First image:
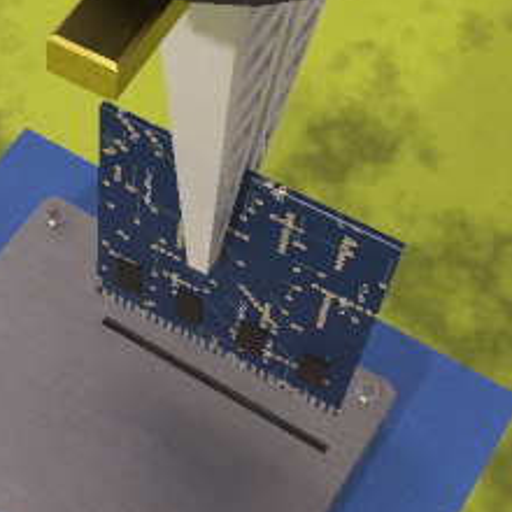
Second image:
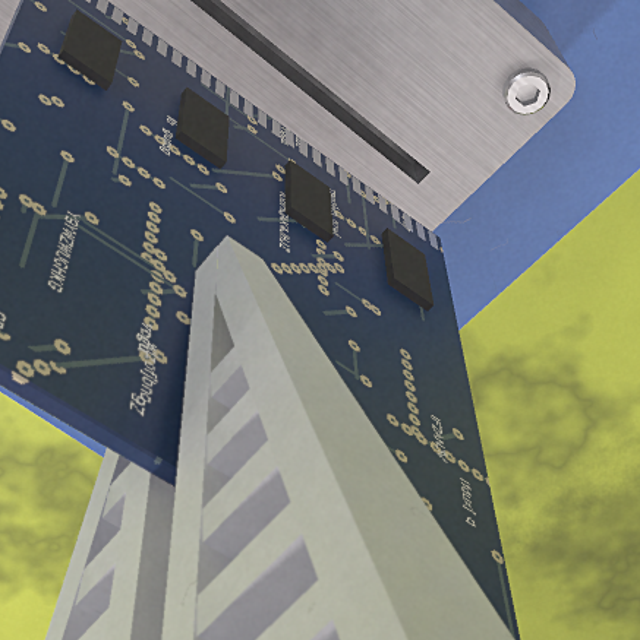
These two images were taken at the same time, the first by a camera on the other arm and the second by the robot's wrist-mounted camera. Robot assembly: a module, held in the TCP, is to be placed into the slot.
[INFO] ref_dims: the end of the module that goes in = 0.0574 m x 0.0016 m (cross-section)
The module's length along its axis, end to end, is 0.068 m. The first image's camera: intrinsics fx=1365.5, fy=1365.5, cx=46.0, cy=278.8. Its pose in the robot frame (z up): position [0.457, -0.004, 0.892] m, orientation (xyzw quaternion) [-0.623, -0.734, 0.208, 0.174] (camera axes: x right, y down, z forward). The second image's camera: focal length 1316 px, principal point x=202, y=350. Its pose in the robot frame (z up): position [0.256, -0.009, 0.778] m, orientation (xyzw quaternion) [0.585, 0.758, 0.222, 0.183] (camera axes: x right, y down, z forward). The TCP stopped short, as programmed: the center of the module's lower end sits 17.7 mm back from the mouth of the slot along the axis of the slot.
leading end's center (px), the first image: x=214, y=350
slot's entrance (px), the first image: x=211, y=382
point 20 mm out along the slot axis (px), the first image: x=221, y=339
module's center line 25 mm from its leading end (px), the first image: x=225, y=294
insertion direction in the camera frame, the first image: [0.00, 0.52, 0.85]
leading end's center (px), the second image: x=249, y=109
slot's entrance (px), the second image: x=258, y=43
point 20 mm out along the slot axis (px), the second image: x=261, y=106
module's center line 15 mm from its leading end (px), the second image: x=247, y=170
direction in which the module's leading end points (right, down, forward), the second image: [0.04, -0.58, 0.81]
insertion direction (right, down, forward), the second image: [0.02, -0.55, 0.83]
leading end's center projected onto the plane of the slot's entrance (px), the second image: x=247, y=53
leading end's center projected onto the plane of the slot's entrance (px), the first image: x=206, y=388

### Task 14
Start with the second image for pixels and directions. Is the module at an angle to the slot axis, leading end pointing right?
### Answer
yes

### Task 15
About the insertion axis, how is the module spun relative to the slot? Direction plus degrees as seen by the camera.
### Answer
CCW 2.8°

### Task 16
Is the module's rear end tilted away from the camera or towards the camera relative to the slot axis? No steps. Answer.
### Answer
away

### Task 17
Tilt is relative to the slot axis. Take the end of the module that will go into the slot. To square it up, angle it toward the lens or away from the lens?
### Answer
Away from the lens

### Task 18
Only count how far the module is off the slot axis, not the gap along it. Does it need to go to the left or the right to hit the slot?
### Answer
right

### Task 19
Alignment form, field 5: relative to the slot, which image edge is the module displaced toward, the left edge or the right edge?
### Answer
Left edge

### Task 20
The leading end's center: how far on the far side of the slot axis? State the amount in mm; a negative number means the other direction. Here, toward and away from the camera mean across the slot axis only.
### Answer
1

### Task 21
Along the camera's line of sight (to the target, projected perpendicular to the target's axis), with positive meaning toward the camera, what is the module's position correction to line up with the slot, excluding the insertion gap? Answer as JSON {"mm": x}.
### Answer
{"mm": 1}

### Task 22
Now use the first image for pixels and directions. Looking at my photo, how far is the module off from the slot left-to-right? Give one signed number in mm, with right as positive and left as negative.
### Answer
-1 mm

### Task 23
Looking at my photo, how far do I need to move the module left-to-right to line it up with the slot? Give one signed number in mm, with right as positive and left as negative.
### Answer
+1 mm
